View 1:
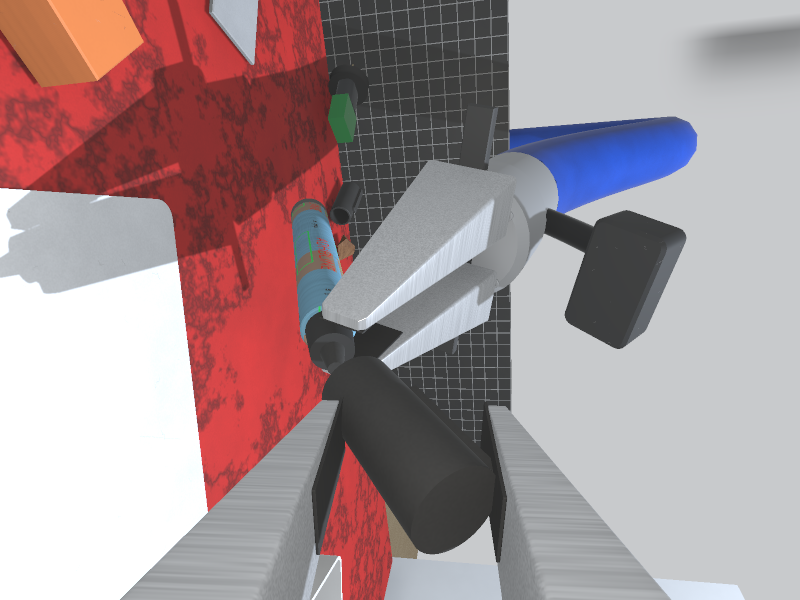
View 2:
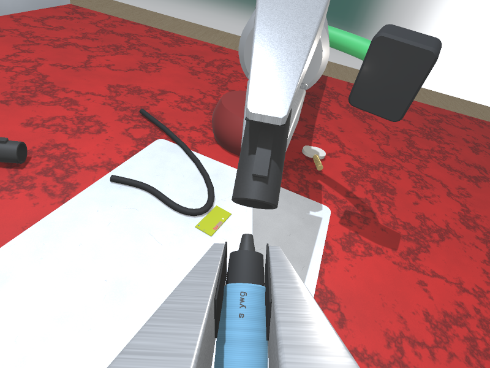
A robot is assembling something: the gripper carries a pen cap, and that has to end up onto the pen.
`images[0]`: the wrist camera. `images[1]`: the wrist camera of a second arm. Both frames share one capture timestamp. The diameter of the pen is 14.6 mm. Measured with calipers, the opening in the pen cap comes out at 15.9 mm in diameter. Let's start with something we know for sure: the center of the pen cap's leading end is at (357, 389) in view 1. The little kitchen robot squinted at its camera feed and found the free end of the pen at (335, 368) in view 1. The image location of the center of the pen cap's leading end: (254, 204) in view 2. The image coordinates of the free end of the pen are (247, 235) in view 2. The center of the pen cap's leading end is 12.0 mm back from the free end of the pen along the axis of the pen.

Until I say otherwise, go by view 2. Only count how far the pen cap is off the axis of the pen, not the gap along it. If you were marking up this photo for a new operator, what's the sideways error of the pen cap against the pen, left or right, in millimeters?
Right, 2.2 mm
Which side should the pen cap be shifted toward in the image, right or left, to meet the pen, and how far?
Left, 2.2 mm
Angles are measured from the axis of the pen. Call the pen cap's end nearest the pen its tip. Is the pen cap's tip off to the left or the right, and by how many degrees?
The left, 7°
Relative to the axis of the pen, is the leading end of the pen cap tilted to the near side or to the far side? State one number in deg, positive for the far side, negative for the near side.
16
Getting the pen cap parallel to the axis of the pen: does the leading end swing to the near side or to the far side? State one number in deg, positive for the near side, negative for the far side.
16
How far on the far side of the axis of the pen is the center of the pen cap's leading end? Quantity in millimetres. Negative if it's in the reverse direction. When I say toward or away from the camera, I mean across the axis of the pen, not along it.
-4.2
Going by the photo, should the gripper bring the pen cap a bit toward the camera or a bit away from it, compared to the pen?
A bit away from the camera, 4.2 mm.
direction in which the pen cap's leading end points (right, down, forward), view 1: [-0.49, -0.35, 0.80]
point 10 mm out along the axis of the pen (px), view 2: (248, 212)
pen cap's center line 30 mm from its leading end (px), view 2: (265, 137)
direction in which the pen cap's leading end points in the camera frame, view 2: [-0.17, 0.96, -0.24]
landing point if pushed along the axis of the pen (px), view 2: (253, 232)
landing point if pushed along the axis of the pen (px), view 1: (350, 361)
